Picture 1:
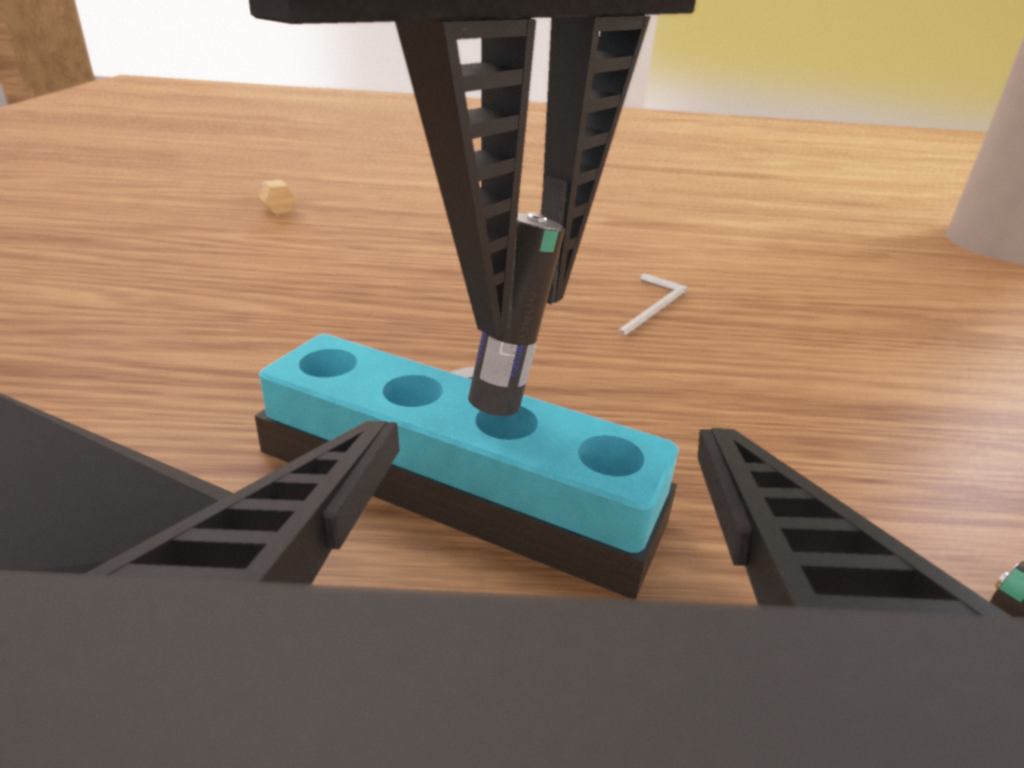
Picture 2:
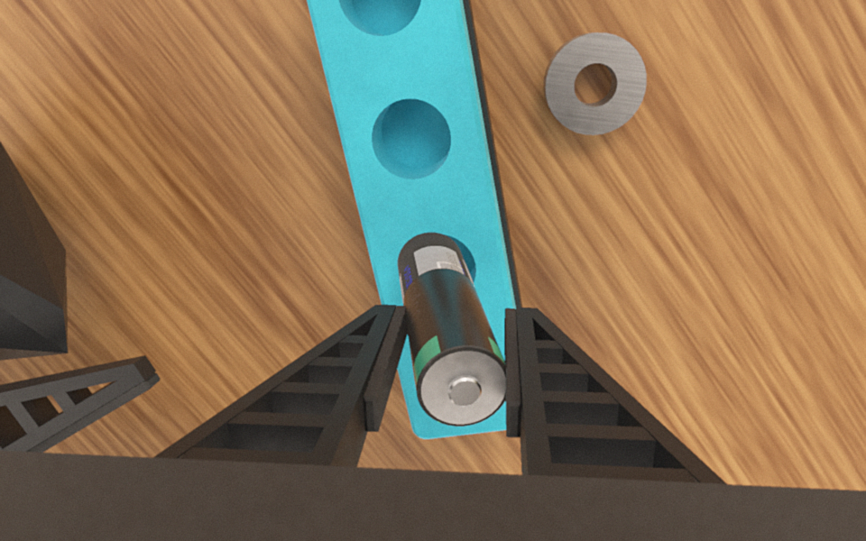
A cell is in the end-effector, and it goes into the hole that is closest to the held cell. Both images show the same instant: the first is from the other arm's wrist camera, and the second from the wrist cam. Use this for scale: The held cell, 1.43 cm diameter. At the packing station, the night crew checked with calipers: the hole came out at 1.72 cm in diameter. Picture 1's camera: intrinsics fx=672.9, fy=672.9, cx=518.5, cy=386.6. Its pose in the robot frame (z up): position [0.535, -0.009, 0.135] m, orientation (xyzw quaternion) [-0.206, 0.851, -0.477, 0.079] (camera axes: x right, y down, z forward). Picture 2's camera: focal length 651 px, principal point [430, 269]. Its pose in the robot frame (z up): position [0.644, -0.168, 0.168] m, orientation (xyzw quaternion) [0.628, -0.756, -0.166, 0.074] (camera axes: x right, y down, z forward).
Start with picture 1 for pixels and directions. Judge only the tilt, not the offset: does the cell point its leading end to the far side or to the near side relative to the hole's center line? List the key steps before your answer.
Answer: If it were straight, the cell would be seen about 56° from end-on
It's seen about 64° from end-on
Its rear end leans 64 - 56 = 8° to the far side, so its leading end points to the near side
=> Near side

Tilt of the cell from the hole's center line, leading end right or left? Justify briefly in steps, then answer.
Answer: Leading end at [493, 403]
50 mm back along its center line: [536, 220]
If it were straight, that would be at [503, 223]
The difference has a component of 33.4 px right
At about 4.27 px/mm, that's 33.4 / 4.27 = 7.8 mm
Its rear end leans asin(7.8 / 50) = 9° that way, so its leading end points left
=> Left
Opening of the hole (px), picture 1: [506, 420]
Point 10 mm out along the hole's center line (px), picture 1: [508, 390]
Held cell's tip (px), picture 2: [429, 262]
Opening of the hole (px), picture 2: [438, 269]
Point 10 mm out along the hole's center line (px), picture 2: [434, 286]
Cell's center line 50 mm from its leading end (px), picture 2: [464, 388]
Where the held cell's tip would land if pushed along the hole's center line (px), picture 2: [431, 255]
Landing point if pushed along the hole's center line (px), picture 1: [492, 418]
